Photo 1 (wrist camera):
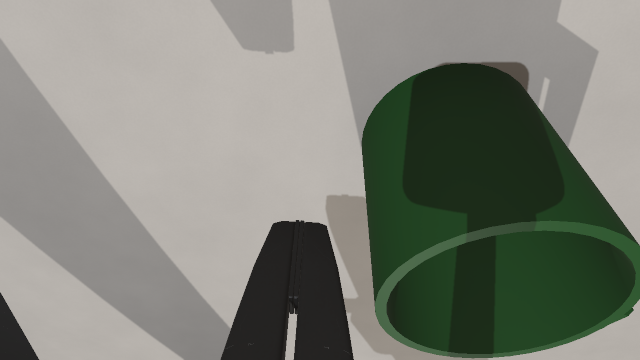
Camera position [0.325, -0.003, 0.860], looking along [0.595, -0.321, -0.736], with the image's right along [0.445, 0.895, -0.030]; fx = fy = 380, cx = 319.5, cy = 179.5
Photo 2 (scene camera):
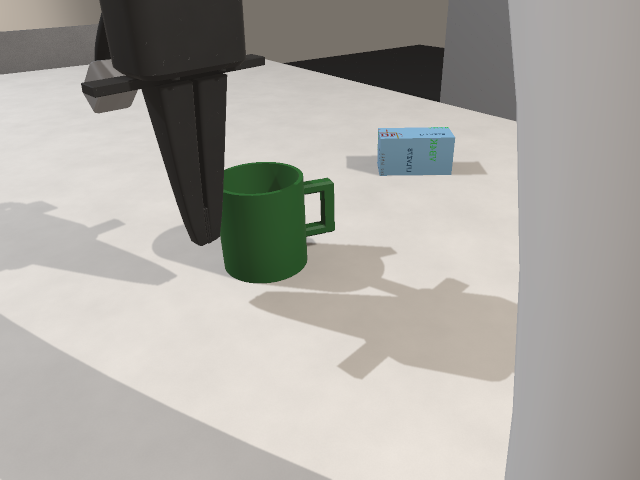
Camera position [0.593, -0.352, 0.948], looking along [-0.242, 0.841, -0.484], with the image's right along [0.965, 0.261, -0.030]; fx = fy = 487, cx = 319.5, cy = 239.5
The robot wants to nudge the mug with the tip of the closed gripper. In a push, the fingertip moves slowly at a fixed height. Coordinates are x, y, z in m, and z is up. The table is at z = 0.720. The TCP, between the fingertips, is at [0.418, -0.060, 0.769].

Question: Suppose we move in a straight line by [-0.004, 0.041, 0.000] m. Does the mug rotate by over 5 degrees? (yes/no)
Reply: yes

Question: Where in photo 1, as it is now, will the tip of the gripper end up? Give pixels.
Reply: [403, 189]

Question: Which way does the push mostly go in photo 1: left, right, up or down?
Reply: right

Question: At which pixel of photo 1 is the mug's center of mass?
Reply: [475, 200]

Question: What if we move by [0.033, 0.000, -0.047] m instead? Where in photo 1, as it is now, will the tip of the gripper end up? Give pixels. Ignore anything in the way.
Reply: [337, 196]

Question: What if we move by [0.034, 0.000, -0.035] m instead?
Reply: [337, 215]
